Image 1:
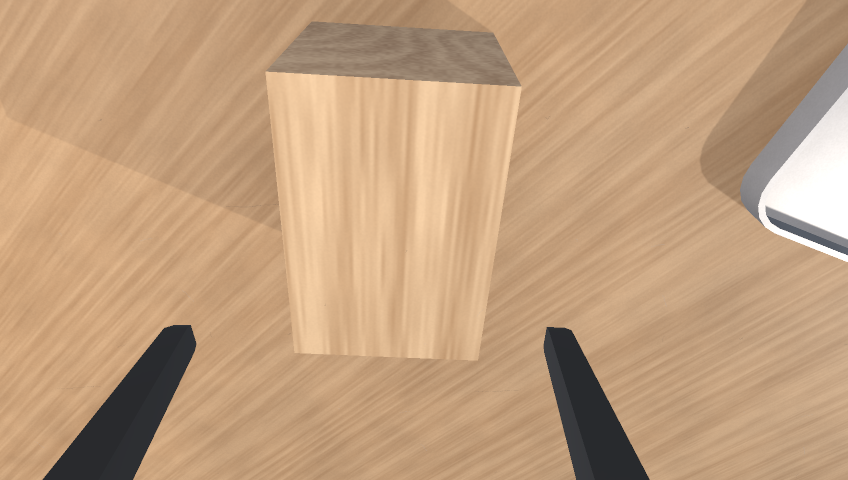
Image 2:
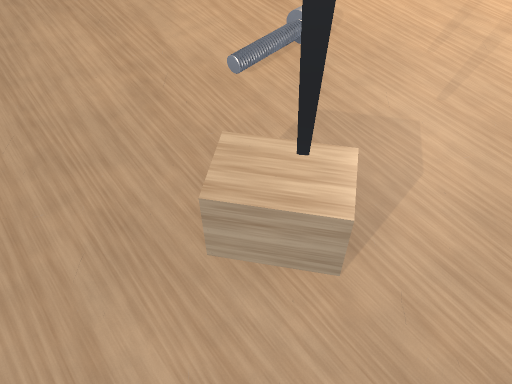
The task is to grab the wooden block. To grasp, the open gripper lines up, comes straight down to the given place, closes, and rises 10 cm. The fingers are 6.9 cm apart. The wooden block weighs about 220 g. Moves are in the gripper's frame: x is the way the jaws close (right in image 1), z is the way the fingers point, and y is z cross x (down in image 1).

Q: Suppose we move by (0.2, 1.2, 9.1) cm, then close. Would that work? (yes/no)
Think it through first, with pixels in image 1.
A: Open fingertips: (300, 182) and (495, 184)
Their height above the table: 2.4 cm
Way in: clear.
The fingers overlap it by 3.9 cm from their tips.
Width at the pads: 6.2 cm
Once gripped, the pads press on it head-on.
Weight: about 220 g
Center of mass: (394, 191), 0.1 cm horizontally from the middle of where it's gripped
The pads can hold that.
Answer: yes

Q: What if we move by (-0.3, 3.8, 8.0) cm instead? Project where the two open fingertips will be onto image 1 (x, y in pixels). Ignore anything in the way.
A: (290, 259) and (480, 261)

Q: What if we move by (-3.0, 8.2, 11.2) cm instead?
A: (259, 297) and (409, 298)

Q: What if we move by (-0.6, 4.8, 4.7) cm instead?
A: (262, 343) and (477, 344)

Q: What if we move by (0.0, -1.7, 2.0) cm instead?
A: (210, 206) and (537, 208)

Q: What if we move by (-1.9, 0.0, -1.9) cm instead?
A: (40, 412) and (455, 414)

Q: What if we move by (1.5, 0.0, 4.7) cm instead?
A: (311, 215) and (565, 217)

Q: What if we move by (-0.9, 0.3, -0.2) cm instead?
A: (147, 352) and (497, 354)
